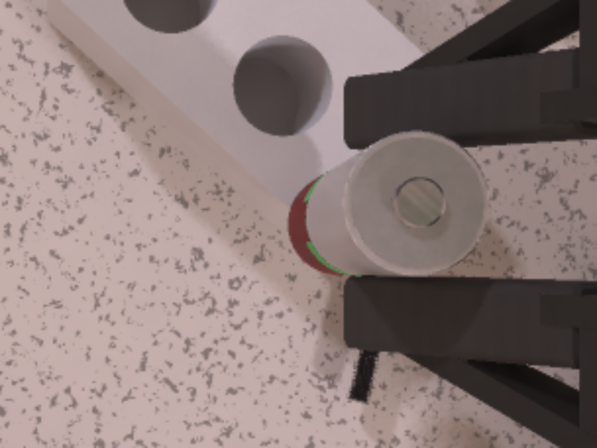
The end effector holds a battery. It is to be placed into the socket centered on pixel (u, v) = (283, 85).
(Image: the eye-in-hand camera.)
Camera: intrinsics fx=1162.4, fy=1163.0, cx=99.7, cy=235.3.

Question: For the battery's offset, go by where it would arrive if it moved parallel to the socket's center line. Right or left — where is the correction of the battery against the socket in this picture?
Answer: Left

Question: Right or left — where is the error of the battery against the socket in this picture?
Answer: Right

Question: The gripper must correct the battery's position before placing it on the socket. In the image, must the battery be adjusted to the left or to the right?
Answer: To the left

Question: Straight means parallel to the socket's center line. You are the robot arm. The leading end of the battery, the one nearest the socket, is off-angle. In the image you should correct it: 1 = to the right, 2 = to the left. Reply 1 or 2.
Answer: 2

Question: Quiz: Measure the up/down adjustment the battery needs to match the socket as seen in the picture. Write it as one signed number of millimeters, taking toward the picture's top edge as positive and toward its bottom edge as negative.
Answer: +20.4 mm

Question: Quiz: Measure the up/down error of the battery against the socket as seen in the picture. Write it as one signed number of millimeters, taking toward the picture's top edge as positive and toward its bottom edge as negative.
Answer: -20.4 mm

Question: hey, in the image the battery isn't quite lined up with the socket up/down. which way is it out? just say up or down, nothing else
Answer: down

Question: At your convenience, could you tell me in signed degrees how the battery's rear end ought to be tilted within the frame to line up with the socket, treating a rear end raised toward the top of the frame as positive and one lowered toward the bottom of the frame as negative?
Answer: -2°

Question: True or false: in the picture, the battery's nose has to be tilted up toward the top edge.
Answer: True
